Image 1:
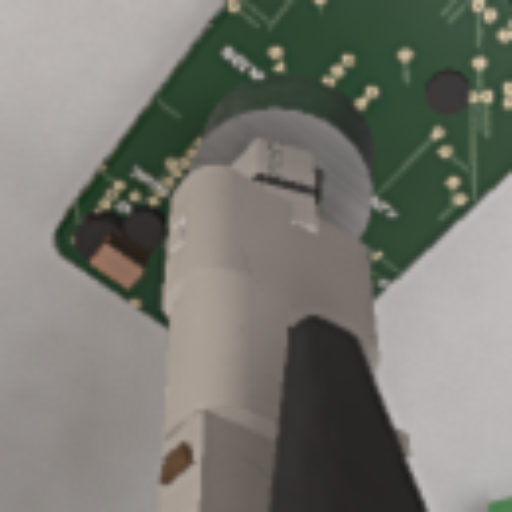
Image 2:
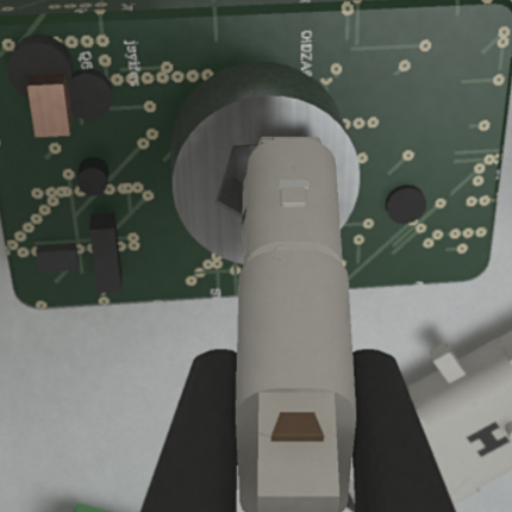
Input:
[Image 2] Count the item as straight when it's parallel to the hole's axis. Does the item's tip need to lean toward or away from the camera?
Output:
It needs to lean away from the camera.
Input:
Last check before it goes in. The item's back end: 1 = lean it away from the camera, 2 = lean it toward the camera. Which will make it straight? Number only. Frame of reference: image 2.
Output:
2
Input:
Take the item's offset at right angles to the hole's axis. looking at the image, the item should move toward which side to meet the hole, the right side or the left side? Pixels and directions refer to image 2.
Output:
the left side
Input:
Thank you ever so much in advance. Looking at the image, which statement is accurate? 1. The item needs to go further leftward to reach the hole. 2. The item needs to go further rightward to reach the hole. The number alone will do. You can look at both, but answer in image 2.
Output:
1
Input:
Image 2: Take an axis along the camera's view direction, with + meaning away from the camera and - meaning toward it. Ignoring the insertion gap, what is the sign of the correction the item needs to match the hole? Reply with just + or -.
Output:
+
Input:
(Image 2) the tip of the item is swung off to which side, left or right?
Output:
right
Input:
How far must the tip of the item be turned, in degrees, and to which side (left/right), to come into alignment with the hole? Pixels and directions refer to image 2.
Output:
8 degrees, left
